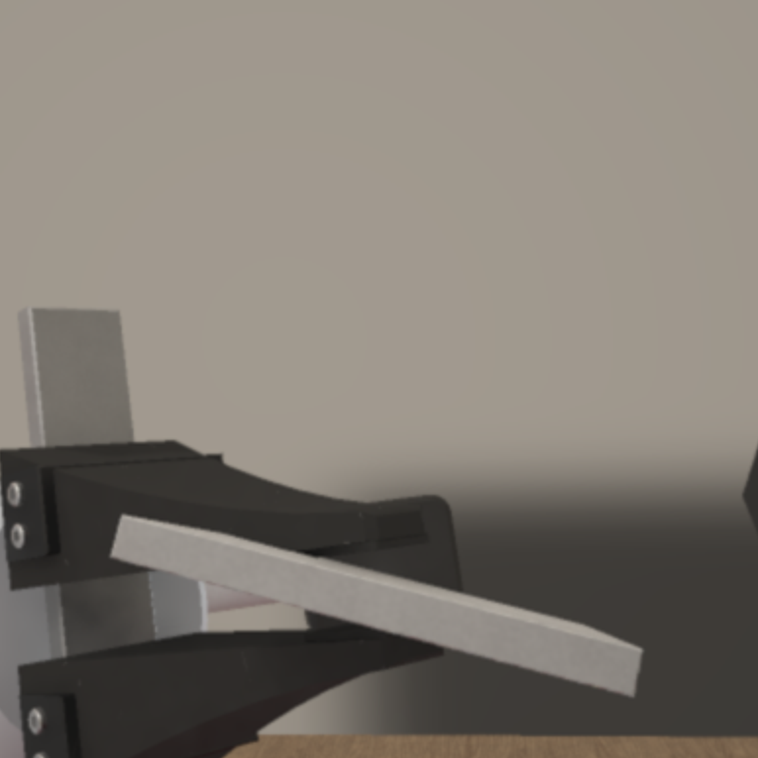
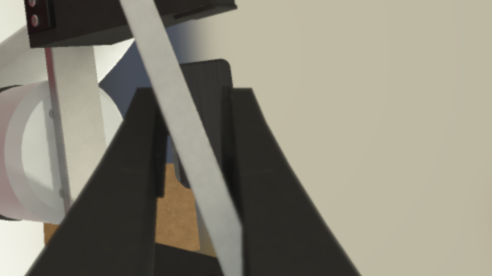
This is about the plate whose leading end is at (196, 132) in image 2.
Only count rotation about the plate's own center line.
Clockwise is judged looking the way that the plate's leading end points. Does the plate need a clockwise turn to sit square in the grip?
yes

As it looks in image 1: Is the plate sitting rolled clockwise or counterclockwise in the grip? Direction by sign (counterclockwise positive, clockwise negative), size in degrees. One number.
-22

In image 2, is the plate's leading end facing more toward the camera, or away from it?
away

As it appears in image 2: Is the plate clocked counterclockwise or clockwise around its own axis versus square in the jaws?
counterclockwise
